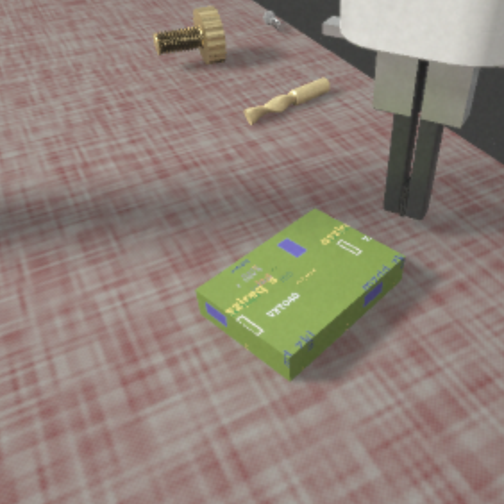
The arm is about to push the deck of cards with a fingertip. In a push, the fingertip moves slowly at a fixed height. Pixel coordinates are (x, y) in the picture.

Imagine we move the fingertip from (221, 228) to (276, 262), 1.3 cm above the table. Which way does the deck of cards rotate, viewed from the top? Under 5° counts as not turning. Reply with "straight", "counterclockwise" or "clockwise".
straight
